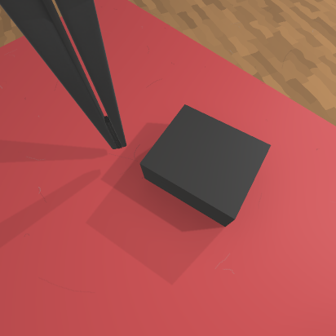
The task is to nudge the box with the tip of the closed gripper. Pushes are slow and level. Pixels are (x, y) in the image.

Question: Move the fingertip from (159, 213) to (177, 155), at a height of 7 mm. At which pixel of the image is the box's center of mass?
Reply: (204, 162)

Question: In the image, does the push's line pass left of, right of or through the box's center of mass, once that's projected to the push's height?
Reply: Left of it

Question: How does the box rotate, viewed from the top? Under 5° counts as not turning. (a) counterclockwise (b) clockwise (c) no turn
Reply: b
